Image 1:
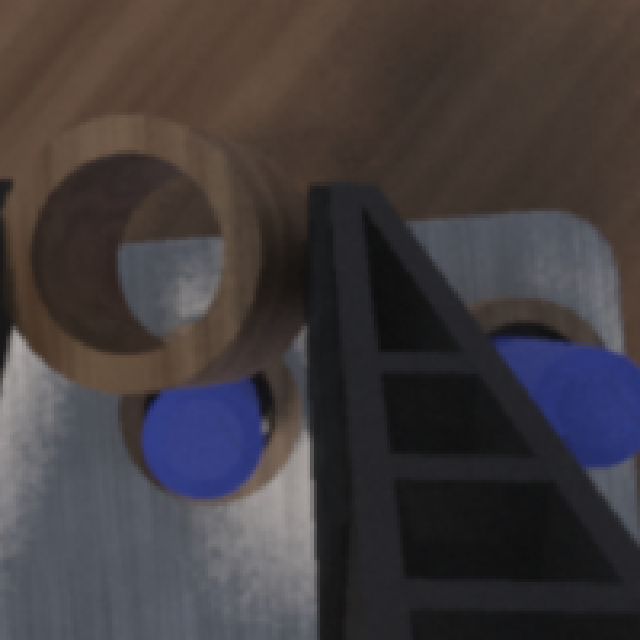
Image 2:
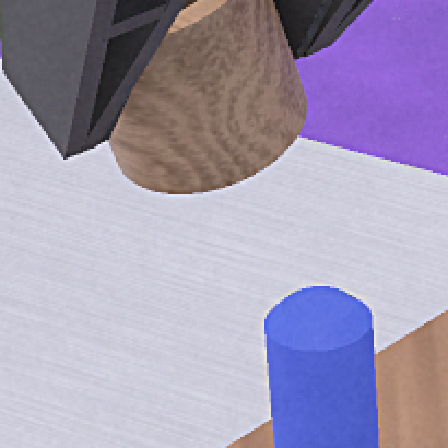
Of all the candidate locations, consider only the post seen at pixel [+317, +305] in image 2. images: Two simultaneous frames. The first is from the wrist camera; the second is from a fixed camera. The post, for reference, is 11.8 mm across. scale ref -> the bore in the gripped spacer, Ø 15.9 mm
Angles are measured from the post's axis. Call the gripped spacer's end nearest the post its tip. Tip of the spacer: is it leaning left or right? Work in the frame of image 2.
Right.

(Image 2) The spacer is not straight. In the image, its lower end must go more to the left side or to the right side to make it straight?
left
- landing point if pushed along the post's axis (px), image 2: (222,247)
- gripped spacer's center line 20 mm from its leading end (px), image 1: (131,254)

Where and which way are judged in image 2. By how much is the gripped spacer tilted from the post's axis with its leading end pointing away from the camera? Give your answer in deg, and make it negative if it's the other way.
9.1
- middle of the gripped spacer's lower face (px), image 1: (203,261)
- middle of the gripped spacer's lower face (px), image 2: (212,128)
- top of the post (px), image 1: (203,439)
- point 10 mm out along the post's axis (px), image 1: (201,447)
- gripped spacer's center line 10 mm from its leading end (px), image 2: (185,58)
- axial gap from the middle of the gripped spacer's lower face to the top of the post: 15.4 mm
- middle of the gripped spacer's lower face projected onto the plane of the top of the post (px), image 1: (206,265)
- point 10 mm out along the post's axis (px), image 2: (312,227)
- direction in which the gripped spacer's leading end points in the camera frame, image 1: [0.29, 0.07, 0.96]

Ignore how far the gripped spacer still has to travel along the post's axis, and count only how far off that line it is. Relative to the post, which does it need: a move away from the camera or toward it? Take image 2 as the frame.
toward

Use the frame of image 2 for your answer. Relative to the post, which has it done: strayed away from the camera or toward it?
away
